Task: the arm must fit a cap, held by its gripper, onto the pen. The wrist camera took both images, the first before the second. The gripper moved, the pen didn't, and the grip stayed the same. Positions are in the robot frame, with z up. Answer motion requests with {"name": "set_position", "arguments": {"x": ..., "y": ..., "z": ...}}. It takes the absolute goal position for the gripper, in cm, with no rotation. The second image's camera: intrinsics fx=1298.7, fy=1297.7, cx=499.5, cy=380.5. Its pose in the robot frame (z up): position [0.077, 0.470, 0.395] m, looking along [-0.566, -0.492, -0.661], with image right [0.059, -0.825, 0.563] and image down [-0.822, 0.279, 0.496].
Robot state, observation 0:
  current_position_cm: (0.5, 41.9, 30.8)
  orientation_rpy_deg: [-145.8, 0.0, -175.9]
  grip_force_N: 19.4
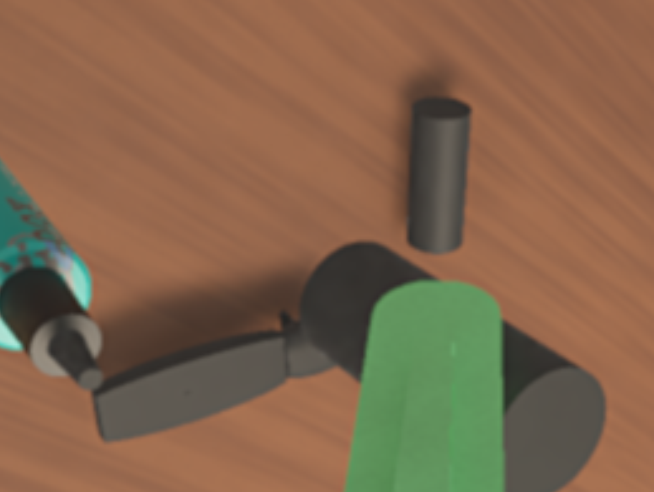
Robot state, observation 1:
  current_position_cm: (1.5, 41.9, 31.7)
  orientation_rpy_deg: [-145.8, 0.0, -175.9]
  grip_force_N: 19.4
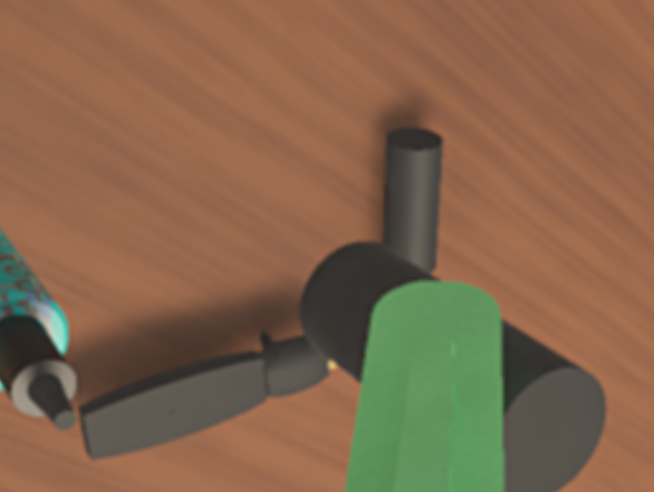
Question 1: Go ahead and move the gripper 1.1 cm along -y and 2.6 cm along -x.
{"name": "set_position", "arguments": {"x": -1.1, "y": 40.8, "z": 31.7}}
